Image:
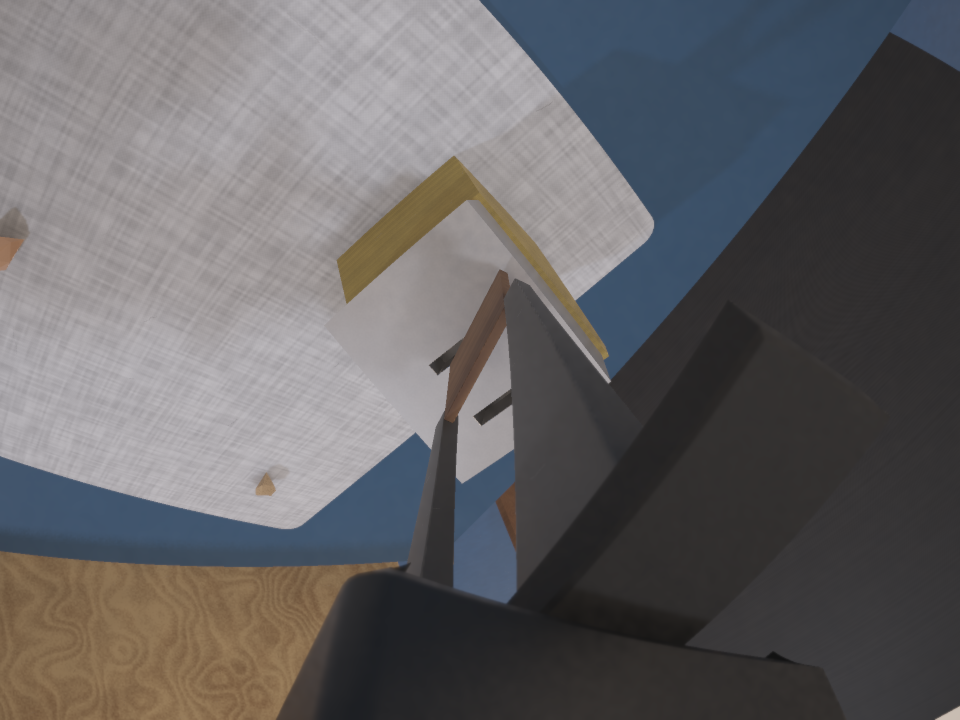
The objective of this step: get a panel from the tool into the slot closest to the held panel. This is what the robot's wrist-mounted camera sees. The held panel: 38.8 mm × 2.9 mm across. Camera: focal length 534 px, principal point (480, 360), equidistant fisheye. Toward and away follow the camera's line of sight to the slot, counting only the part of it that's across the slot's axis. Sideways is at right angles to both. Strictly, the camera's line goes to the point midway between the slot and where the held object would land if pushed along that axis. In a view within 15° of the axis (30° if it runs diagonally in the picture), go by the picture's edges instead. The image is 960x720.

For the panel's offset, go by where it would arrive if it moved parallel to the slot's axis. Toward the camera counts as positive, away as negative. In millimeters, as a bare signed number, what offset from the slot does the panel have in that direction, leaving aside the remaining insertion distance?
6.3

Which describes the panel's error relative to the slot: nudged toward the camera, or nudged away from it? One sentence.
It's nudged toward the camera.

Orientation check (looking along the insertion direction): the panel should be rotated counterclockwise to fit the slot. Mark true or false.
False

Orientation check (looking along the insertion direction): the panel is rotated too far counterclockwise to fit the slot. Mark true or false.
True

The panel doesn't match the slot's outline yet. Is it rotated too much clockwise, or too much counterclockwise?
It's rotated too much counterclockwise.

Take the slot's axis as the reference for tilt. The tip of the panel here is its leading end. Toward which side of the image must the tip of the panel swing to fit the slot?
Right

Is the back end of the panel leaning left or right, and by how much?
Right, 10°

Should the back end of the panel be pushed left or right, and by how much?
Left, 10°

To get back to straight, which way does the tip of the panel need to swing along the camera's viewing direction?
Away from the camera

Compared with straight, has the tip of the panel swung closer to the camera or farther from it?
closer

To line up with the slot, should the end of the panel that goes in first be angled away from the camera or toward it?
away
